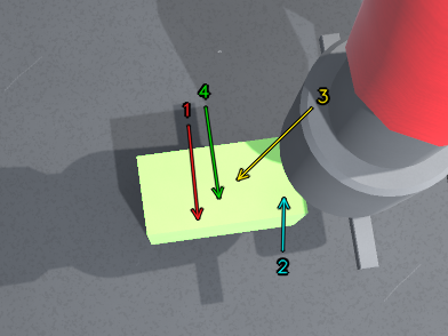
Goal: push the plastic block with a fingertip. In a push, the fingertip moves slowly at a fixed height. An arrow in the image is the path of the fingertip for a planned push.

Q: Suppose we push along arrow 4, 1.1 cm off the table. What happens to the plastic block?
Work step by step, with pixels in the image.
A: The push goes from (205, 107) to (219, 197).
In the image, it goes mostly down.
The center of mass is at (219, 192). Projected to the push's height, it's at (218, 196).
The push's line passes through the center of mass.
Pushing down, through the center of mass, slides it with almost no turn.
Answer: It slides along with almost no turn.
